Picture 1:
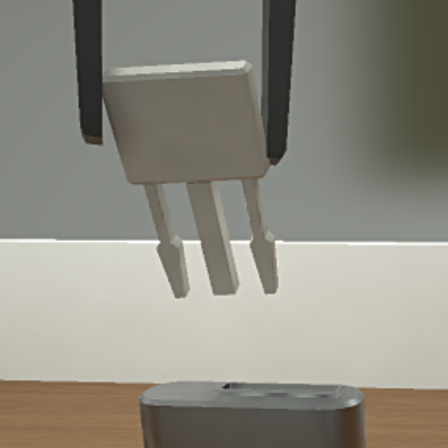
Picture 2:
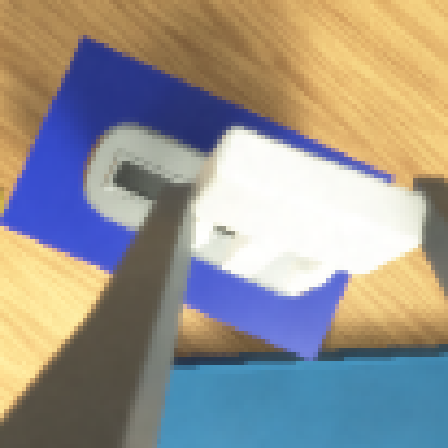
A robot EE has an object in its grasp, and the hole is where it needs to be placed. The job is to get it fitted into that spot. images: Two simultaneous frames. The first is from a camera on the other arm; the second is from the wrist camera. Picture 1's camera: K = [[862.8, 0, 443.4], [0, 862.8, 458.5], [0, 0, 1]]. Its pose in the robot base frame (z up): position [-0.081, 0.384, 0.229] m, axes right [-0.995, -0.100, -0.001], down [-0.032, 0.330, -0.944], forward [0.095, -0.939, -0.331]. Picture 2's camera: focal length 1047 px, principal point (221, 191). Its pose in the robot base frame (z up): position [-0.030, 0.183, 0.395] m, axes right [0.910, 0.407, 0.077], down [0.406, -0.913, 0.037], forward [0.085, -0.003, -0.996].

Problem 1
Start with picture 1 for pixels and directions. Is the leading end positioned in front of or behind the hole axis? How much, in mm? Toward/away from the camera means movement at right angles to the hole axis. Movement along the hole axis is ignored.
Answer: behind, 9.7 mm
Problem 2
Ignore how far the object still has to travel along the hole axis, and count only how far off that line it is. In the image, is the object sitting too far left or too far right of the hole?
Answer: Left
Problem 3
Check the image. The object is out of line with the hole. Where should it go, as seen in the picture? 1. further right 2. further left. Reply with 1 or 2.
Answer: 1
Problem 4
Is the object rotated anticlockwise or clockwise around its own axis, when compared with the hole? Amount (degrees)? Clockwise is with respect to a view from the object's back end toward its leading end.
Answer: anticlockwise, 5°
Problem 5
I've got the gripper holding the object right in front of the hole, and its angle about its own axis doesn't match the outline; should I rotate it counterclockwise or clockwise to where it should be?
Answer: Rotate it 5° clockwise.
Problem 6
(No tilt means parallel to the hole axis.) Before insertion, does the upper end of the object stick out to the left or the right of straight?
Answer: left
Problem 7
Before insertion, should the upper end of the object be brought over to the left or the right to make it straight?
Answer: right
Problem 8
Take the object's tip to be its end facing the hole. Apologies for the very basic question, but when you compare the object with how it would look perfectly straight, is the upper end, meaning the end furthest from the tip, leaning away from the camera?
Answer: No
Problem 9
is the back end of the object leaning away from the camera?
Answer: no
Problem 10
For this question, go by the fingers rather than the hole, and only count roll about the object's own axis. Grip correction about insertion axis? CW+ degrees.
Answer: -17°
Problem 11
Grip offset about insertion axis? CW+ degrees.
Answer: +17°
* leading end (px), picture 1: (227, 291)
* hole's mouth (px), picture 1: (280, 387)
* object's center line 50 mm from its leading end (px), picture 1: (177, 83)
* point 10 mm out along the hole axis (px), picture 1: (277, 348)
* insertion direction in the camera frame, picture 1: [0.00, 0.94, 0.33]
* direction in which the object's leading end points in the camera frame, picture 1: [0.06, 0.78, 0.63]
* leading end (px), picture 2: (238, 260)
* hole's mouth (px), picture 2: (179, 198)
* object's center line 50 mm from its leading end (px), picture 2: (321, 190)
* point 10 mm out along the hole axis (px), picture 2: (181, 200)
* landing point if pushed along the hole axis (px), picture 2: (228, 249)
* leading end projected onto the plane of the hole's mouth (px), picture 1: (234, 380)
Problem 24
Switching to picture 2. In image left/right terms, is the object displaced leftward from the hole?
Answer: No
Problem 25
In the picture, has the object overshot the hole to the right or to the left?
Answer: It has overshot to the right.
